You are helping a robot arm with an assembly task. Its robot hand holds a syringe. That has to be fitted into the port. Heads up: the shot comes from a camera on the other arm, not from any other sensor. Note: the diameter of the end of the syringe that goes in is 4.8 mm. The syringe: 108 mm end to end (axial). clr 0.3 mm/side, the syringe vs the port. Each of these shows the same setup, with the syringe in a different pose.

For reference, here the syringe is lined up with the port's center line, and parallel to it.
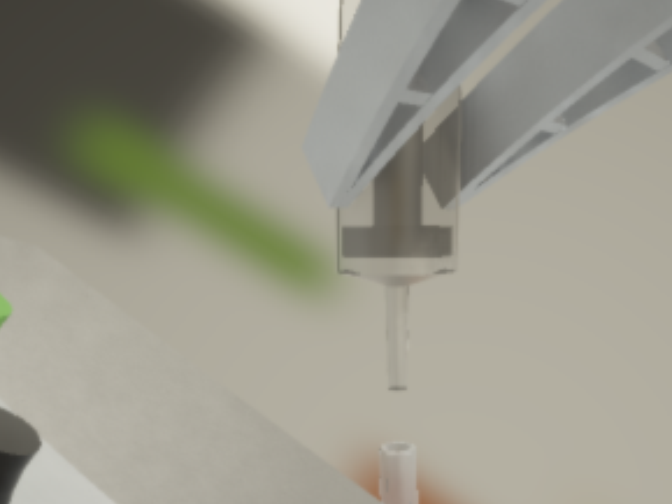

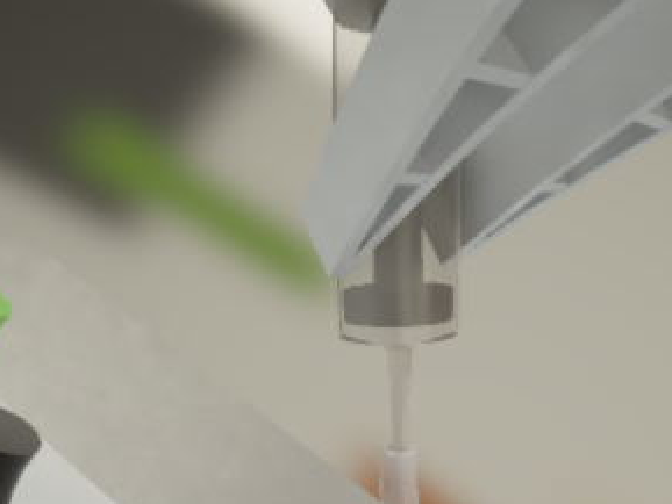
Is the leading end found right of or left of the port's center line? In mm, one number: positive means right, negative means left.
0.8

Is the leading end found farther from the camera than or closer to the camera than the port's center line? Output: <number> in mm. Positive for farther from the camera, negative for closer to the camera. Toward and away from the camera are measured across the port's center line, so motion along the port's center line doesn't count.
-1.1

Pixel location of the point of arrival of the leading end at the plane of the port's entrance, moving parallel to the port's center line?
(401, 448)

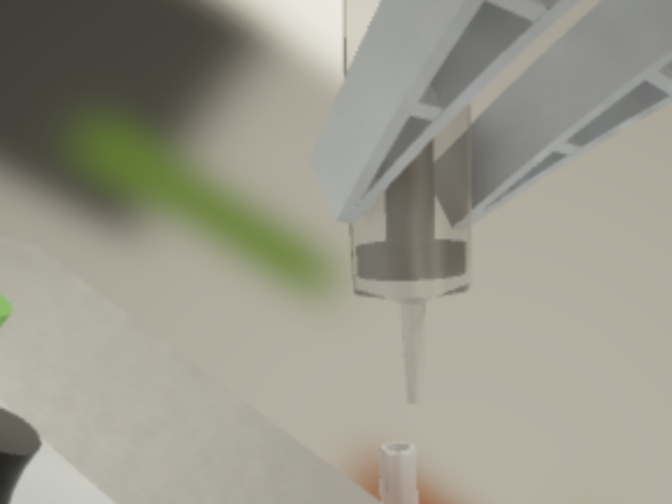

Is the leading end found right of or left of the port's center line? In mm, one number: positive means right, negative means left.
3.8

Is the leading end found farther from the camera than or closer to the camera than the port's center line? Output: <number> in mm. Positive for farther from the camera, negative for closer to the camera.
2.8

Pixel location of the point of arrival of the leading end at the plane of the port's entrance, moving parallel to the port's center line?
(415, 442)

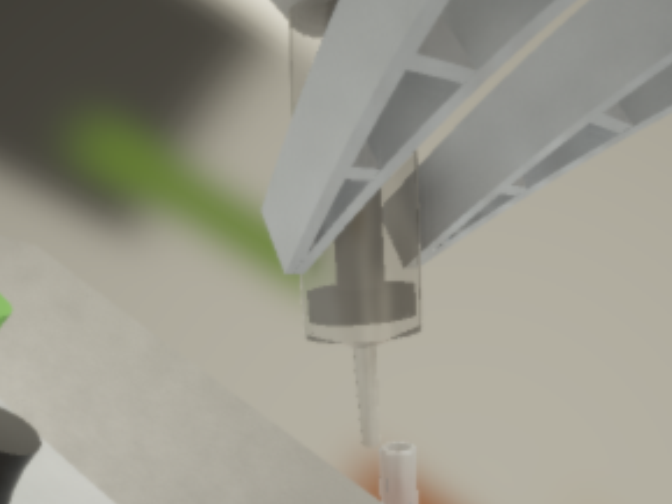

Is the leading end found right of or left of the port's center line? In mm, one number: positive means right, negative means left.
-5.8

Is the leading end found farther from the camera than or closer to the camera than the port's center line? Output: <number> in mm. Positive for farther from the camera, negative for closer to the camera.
0.8

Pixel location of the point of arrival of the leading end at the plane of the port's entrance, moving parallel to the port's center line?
(371, 446)

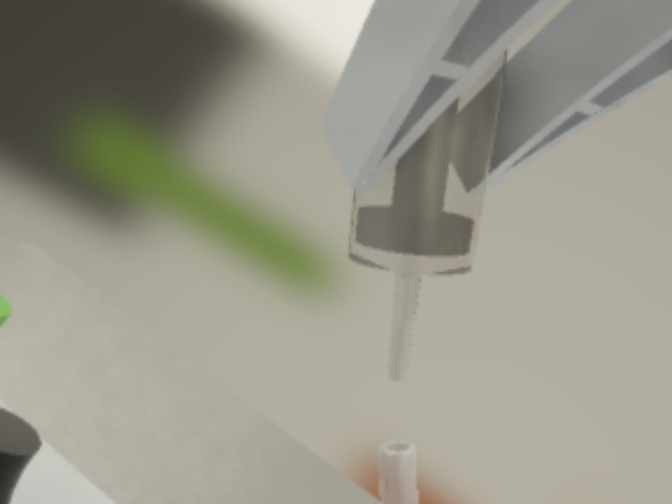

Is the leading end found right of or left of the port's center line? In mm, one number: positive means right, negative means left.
0.0

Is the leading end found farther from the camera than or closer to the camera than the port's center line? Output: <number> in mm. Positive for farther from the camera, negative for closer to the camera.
-1.8

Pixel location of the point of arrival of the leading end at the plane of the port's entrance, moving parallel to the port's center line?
(397, 449)

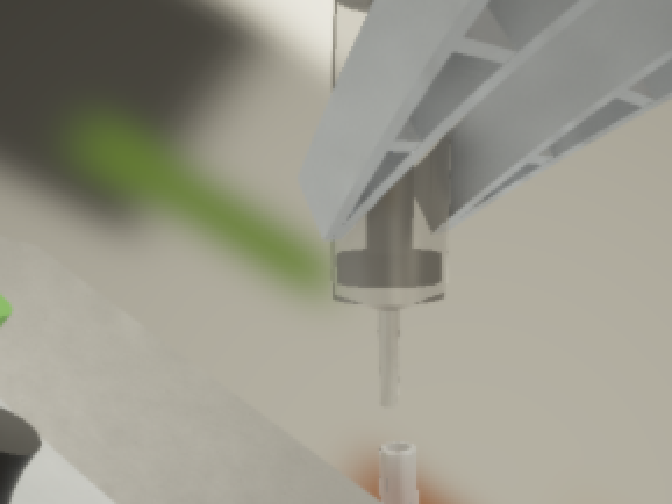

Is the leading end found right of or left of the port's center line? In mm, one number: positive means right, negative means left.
-1.8

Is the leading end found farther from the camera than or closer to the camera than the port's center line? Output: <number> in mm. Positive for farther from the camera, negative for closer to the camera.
7.5

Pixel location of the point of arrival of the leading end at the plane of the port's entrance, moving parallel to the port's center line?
(389, 436)

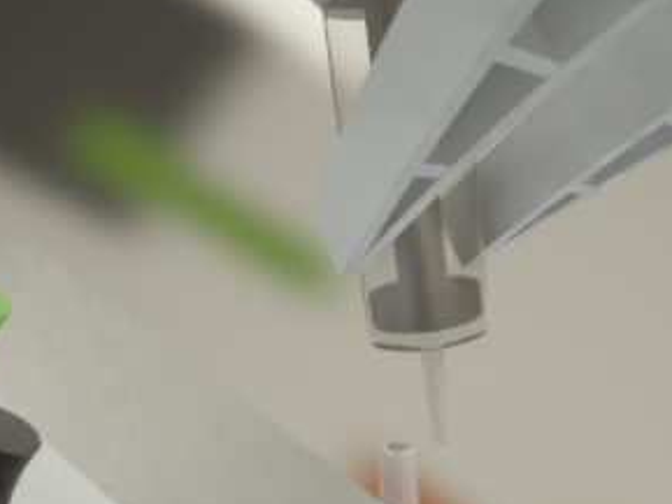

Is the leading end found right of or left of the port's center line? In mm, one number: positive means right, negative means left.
9.5

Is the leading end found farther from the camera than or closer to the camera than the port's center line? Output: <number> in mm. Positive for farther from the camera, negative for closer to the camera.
0.0

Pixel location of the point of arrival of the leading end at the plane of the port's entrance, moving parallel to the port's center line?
(442, 446)

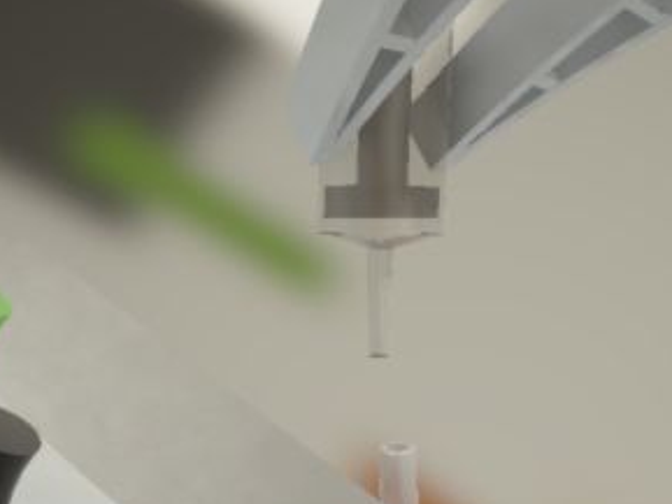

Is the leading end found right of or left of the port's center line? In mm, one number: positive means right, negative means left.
-3.8

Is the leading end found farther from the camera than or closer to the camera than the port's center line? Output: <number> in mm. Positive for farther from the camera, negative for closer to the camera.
-3.2

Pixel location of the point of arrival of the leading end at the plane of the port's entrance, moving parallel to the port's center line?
(380, 452)
